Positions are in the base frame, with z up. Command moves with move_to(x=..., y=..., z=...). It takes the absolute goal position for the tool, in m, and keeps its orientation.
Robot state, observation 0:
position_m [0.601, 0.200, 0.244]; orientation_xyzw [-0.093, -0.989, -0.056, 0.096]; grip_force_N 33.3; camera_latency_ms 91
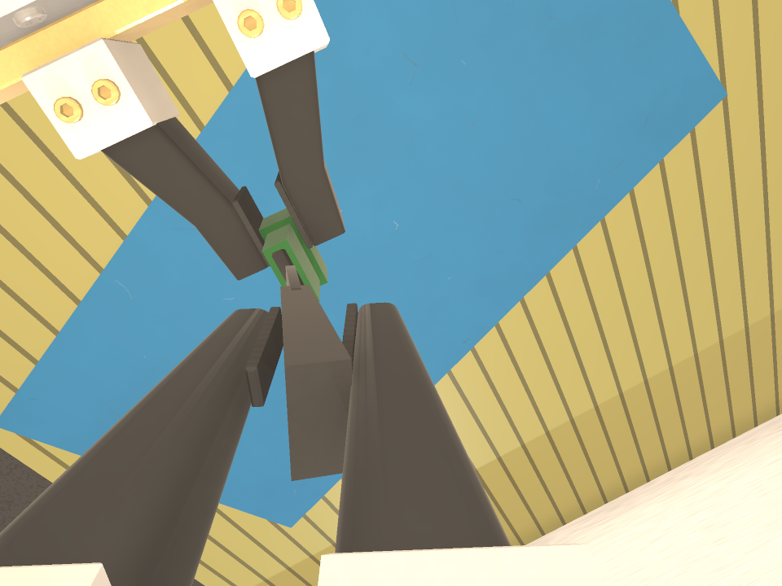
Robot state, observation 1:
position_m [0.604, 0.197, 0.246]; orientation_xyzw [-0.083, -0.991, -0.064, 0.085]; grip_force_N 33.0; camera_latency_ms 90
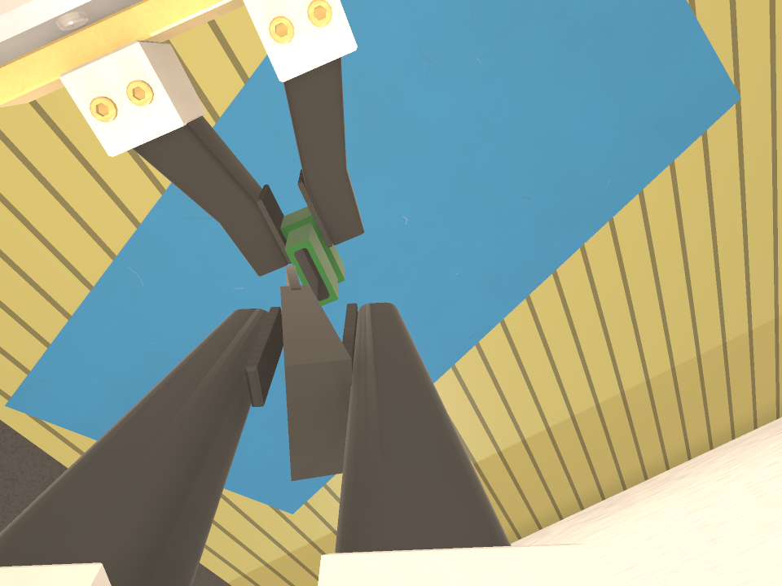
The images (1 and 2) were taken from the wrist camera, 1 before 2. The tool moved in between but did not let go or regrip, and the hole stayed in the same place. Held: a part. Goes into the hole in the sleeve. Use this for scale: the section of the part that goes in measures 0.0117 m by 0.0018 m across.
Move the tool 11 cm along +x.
move_to(x=0.714, y=0.197, z=0.246)
